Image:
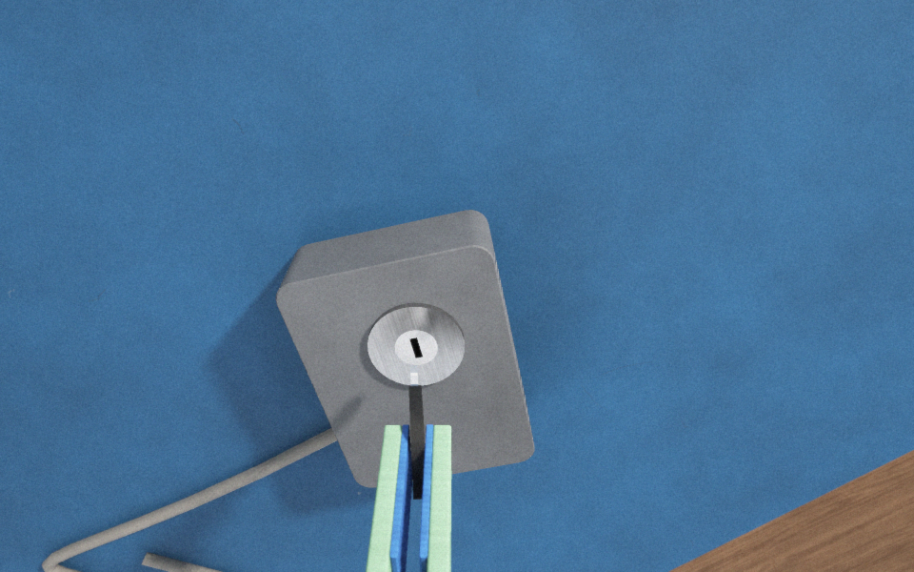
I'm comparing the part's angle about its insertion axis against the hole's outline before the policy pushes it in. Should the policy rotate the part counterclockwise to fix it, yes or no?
Yes.
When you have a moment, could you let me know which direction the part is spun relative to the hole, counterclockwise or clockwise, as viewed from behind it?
Clockwise
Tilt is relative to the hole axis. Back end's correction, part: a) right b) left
b
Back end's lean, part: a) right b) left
a
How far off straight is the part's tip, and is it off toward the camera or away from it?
10°, away from the camera
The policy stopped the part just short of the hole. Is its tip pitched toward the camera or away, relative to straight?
Its tip is pitched away from the camera.
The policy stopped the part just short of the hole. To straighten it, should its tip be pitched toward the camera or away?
Its tip should be pitched toward the camera.
